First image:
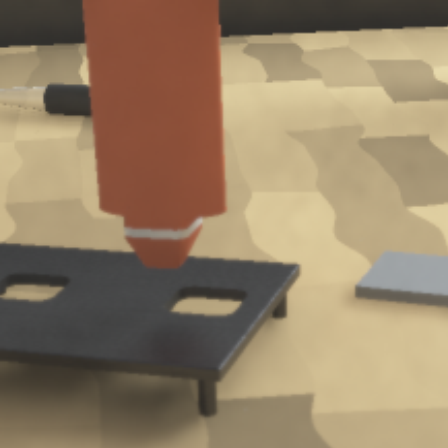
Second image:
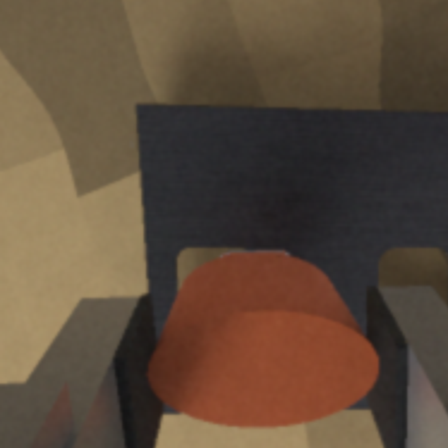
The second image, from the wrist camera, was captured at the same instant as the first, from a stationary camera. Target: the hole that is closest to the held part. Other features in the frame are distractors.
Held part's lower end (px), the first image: (165, 262)
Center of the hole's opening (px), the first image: (205, 300)
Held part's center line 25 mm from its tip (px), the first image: (160, 175)
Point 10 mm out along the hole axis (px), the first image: (204, 267)
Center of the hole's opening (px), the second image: (216, 286)
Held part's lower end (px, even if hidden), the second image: (255, 282)
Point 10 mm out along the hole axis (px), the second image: (215, 292)
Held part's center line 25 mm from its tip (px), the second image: (257, 299)
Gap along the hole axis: 11.7 mm
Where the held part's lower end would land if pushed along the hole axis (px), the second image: (255, 276)
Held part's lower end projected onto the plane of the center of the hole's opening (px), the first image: (168, 301)
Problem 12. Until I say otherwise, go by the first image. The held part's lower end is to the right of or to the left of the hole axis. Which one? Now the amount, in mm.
Left, 11.0 mm
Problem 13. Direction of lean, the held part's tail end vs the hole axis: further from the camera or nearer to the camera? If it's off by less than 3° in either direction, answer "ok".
ok
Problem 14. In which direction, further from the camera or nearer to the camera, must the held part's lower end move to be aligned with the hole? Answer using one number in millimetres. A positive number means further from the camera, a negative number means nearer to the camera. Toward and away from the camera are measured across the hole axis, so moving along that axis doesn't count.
-0.8
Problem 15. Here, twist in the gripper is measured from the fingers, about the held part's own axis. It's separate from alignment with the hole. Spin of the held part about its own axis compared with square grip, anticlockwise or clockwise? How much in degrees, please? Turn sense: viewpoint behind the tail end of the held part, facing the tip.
Clockwise, 0.8°
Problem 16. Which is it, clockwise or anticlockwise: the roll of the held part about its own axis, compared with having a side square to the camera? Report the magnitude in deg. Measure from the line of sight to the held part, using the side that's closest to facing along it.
Clockwise, 19.1°
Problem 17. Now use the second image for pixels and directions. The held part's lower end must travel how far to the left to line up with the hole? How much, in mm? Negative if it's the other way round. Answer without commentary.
+10.7
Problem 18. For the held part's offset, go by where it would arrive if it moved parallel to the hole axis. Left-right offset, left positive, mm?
-10.7 mm
